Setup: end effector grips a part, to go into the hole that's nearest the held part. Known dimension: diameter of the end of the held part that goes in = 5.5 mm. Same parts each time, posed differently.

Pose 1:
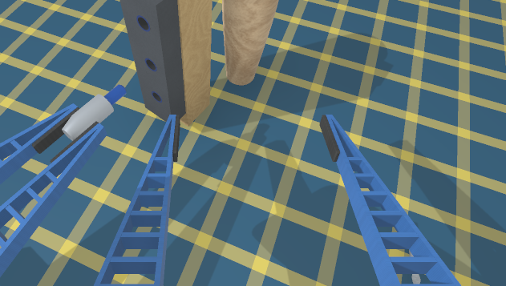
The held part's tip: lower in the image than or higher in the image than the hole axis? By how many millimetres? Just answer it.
0.0 mm

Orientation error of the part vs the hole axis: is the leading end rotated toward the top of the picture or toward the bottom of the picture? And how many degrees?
0.0°

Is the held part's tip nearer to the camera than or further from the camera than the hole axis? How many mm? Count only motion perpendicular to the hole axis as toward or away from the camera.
0.0 mm
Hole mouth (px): (150, 64)
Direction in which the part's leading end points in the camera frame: [0.62, -0.65, 0.44]

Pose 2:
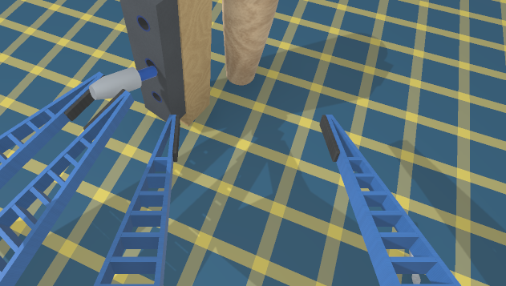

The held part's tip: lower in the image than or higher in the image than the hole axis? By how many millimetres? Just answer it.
Lower, 3.4 mm

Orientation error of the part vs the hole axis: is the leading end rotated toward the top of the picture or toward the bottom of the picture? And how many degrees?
Down, 18.3°

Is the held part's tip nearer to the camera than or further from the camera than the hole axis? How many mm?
Nearer, 1.1 mm
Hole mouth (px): (150, 64)
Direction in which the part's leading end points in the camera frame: [0.76, -0.37, 0.53]

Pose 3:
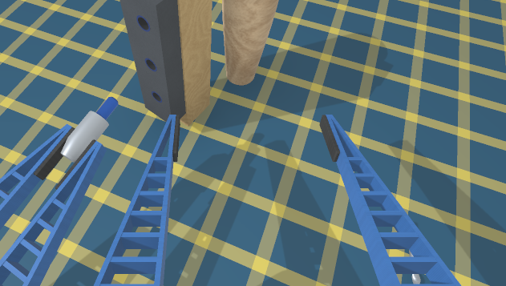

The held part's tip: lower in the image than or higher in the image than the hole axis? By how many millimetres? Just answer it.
Lower, 1.4 mm

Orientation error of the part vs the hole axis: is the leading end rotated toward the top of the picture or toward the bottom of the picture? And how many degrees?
Up, 10.1°

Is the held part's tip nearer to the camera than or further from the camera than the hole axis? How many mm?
Nearer, 0.5 mm
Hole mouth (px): (150, 64)
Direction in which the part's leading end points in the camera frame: [0.51, -0.77, 0.37]
